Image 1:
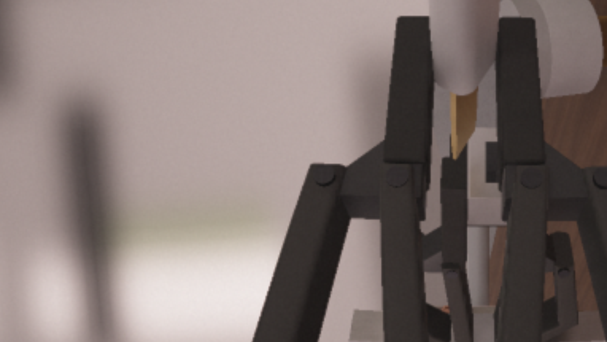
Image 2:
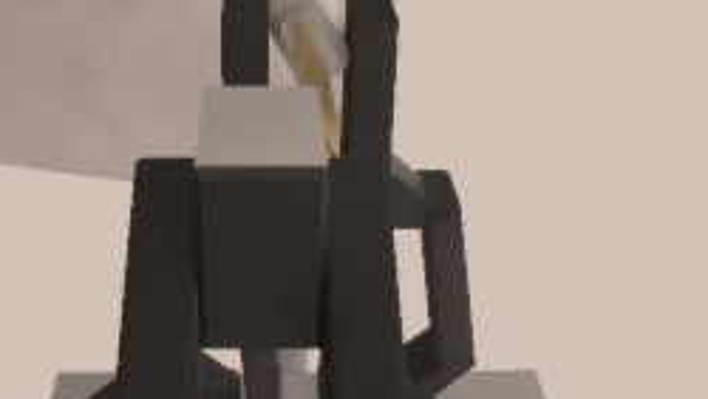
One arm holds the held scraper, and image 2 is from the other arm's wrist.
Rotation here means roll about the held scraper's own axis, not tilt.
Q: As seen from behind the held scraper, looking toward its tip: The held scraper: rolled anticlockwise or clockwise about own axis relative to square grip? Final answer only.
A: clockwise
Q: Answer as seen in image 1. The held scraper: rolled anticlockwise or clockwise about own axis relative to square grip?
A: clockwise
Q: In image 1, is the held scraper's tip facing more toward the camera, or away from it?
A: away
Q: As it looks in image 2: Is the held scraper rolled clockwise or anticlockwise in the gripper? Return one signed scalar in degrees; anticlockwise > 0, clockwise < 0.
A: 29
